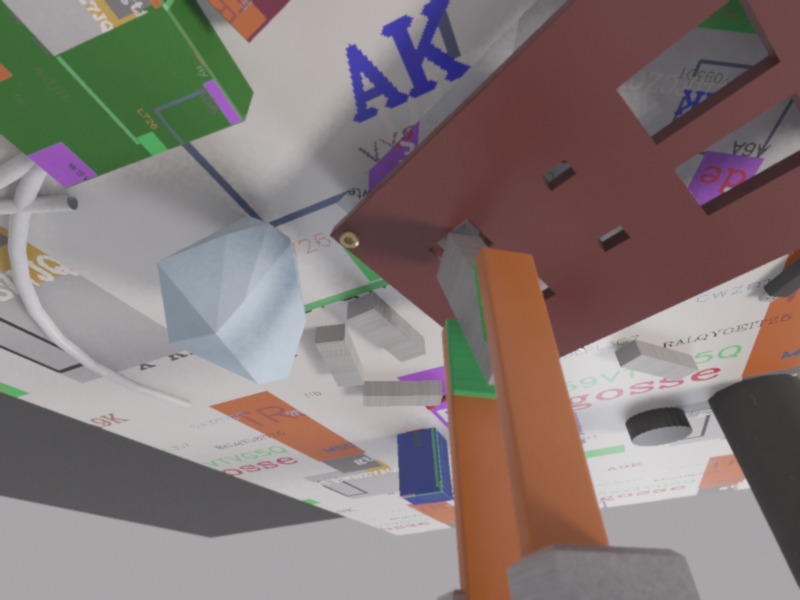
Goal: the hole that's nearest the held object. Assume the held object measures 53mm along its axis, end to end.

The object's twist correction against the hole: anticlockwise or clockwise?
The twist correction is clockwise.

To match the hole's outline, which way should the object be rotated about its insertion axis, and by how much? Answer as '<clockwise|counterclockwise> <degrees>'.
clockwise 31

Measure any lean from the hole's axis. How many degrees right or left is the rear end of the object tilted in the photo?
19° right.

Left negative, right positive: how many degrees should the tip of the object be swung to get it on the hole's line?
19°

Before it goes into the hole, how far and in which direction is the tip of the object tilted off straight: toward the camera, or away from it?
9° away from the camera

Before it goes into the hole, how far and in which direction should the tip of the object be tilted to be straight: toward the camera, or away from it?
9° toward the camera
